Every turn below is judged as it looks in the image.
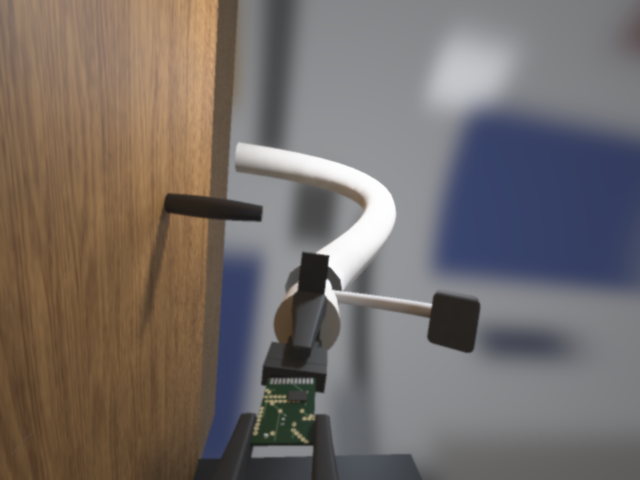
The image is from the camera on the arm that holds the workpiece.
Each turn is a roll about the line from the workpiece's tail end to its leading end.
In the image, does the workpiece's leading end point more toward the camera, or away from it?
Away
